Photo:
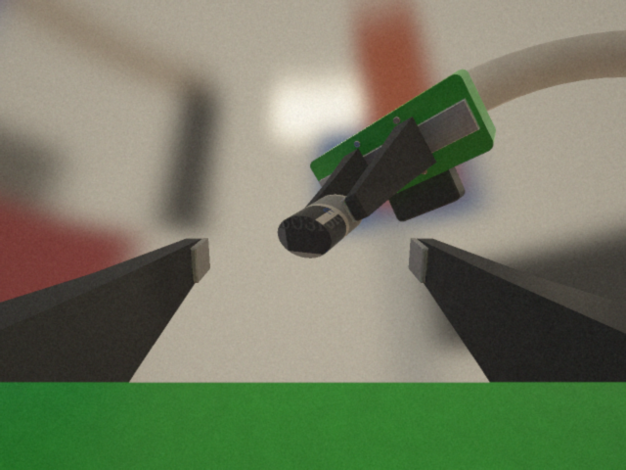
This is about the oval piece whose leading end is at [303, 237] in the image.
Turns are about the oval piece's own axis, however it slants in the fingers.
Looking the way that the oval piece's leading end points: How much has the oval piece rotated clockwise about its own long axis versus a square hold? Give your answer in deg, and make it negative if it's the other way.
-24
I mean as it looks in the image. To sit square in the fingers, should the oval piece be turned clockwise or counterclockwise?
Counterclockwise
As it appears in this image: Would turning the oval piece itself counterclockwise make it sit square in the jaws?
Yes
